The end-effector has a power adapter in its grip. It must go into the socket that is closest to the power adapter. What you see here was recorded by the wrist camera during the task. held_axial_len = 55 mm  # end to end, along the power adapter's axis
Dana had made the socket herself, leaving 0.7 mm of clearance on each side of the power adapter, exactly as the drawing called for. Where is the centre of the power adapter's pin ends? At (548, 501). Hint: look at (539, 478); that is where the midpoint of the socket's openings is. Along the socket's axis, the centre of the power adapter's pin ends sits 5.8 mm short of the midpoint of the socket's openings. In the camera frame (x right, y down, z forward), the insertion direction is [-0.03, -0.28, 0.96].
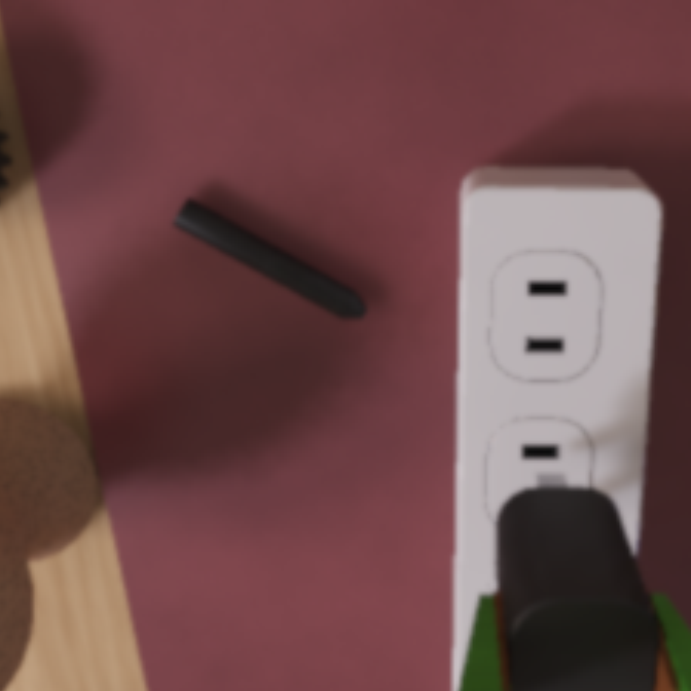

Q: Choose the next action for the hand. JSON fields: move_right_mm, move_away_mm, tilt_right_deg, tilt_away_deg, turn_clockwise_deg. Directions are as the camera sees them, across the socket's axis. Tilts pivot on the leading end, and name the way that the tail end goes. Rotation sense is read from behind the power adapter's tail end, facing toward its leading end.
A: {"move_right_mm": -1.1, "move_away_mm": -2.9, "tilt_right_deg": 0, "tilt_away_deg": 0, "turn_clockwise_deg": 0}

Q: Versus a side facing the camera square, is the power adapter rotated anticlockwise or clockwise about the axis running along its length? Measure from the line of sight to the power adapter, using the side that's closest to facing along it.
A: clockwise
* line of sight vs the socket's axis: 28.4 deg
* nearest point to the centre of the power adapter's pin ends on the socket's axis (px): (541, 491)
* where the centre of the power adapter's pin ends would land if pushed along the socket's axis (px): (546, 488)
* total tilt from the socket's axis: 0.3 deg
